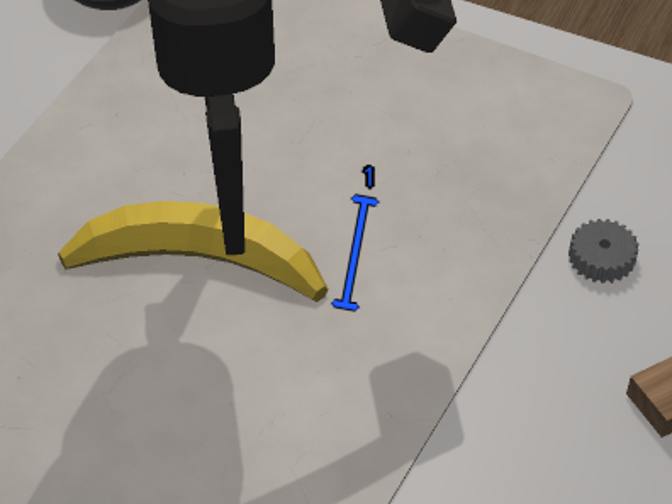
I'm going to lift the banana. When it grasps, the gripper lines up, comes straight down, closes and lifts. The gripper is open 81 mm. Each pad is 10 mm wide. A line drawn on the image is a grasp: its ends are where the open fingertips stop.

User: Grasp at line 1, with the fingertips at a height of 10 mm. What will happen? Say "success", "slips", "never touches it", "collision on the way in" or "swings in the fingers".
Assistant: never touches it
